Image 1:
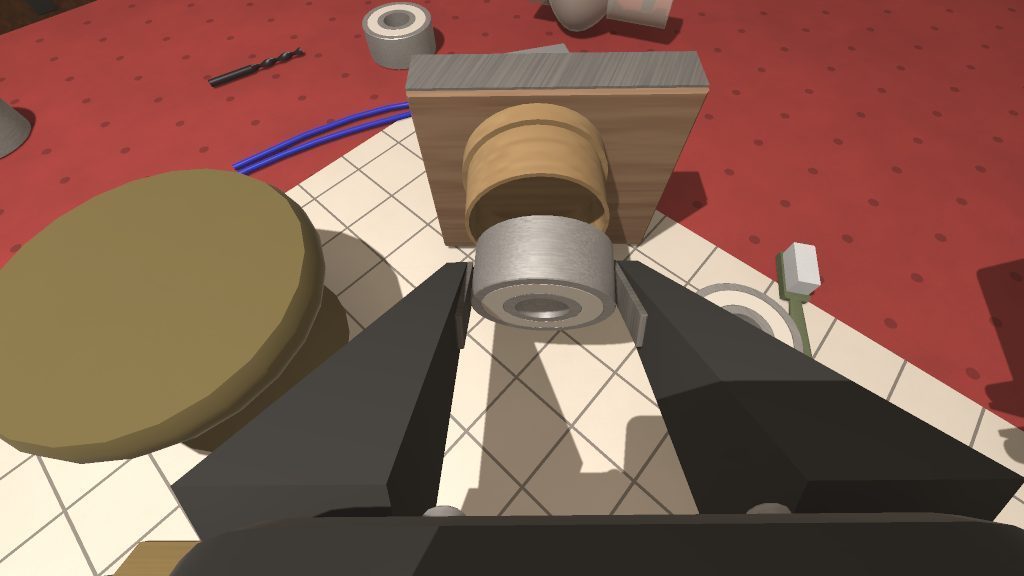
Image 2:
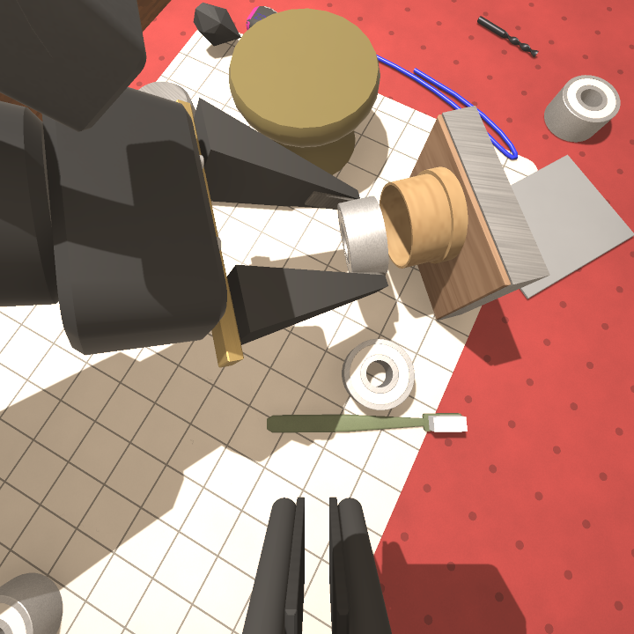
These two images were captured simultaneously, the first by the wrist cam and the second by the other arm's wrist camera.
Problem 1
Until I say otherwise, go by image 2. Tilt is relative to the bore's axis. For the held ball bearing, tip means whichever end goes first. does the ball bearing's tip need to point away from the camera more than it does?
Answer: yes

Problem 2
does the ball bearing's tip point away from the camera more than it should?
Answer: no

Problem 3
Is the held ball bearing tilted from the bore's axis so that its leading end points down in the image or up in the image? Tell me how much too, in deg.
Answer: 1 deg down

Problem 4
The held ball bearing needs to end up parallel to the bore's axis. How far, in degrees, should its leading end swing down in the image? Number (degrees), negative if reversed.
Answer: -1

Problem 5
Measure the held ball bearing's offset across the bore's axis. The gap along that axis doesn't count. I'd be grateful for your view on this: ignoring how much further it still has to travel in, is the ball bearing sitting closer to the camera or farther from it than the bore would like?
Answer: farther
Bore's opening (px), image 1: [536, 225]
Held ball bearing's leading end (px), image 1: [543, 253]
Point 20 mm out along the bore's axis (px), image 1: [538, 276]
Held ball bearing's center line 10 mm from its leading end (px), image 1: [542, 280]
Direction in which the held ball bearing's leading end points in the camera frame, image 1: [0.06, -0.92, 0.40]
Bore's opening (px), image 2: [394, 227]
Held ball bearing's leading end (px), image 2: [378, 236]
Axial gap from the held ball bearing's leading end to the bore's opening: 10 mm
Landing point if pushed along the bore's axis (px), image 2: [394, 232]
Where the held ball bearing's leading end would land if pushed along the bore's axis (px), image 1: [542, 229]
